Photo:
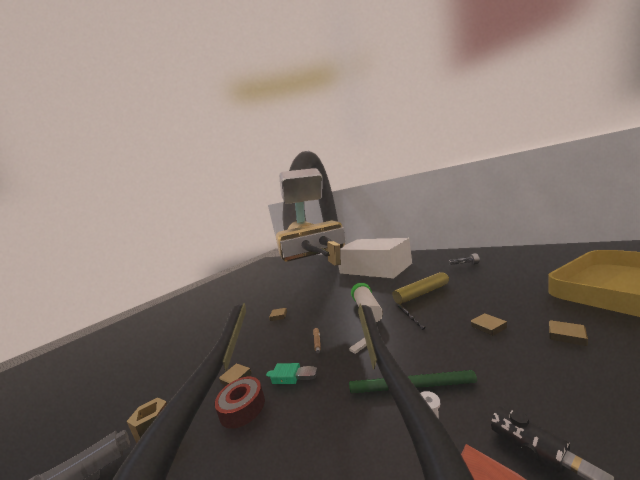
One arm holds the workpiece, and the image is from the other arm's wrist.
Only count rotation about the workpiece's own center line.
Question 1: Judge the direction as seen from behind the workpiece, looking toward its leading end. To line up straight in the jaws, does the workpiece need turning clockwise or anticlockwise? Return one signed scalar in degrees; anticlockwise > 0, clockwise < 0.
-7
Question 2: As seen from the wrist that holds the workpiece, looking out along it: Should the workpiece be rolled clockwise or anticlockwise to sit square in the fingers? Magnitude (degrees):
7° clockwise
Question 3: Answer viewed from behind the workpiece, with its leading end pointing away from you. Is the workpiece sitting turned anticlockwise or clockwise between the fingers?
Anticlockwise
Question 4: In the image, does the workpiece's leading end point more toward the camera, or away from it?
Toward
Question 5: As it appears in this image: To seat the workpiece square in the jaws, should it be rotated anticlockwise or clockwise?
Anticlockwise
